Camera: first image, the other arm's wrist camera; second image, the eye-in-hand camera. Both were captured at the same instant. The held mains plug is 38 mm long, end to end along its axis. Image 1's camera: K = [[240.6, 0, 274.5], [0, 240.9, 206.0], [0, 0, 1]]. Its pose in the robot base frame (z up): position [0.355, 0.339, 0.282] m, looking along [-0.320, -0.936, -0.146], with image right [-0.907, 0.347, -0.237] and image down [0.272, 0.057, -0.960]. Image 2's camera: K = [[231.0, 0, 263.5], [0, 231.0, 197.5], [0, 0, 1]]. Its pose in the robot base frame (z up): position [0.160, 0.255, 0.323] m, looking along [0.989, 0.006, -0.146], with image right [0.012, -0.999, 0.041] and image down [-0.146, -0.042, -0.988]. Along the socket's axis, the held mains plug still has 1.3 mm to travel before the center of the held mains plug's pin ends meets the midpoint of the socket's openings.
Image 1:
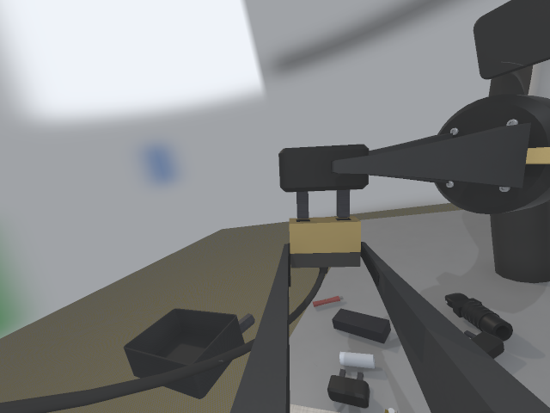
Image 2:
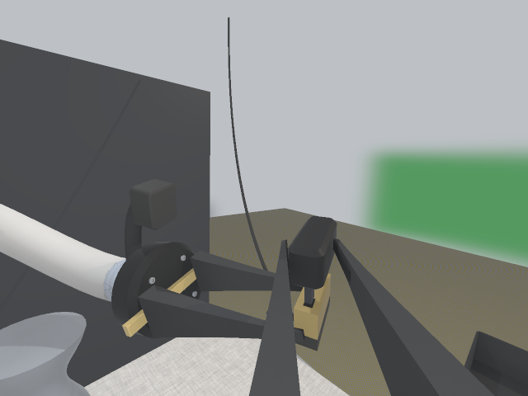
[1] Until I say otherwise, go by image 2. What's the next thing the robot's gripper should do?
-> It's lined up and straight, so push it straight in.
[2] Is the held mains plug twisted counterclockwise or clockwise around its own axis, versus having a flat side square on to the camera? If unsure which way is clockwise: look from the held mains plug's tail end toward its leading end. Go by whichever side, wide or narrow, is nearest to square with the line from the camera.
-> Clockwise
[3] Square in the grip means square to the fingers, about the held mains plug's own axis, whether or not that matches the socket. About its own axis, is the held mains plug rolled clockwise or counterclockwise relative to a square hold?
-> Clockwise
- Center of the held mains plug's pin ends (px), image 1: (322, 217)
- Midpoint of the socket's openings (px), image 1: (323, 219)
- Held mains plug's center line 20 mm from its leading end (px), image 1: (322, 181)
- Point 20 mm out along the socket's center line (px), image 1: (322, 183)
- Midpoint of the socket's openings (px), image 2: (314, 289)
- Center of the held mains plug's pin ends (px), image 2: (314, 287)
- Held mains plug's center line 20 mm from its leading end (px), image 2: (314, 258)
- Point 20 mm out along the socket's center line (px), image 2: (314, 260)
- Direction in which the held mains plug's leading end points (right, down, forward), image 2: [0.06, 0.95, 0.31]
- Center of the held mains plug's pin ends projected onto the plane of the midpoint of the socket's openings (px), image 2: (314, 289)
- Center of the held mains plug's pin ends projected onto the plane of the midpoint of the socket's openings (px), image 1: (322, 219)
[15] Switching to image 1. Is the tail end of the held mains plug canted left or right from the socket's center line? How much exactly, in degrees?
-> 0 degrees
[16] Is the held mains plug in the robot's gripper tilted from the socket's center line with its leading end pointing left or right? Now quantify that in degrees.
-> 0 degrees
